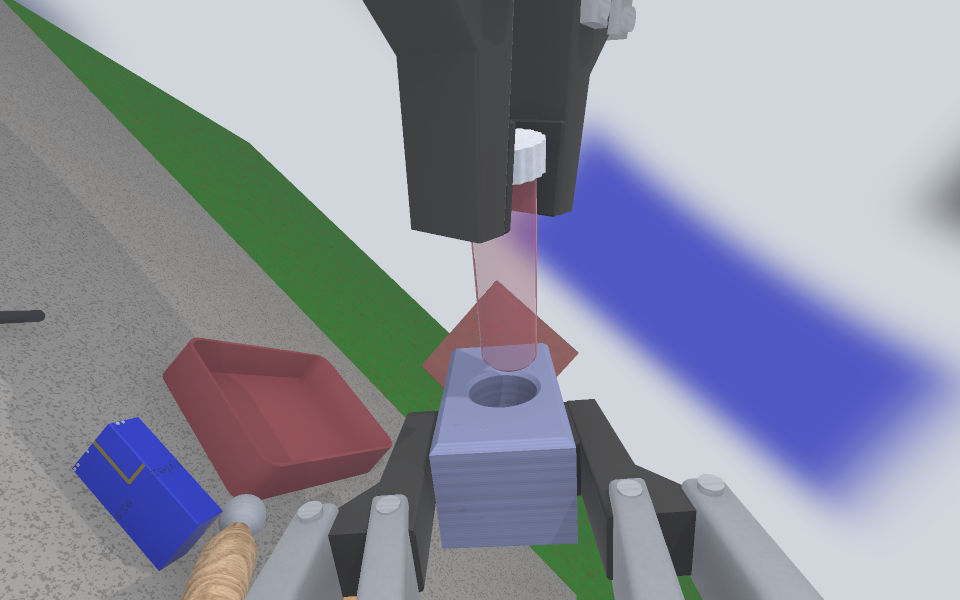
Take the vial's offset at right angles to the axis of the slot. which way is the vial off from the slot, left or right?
right
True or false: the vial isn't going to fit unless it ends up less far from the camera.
False
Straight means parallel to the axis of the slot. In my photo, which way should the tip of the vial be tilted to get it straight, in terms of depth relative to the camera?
Toward the camera
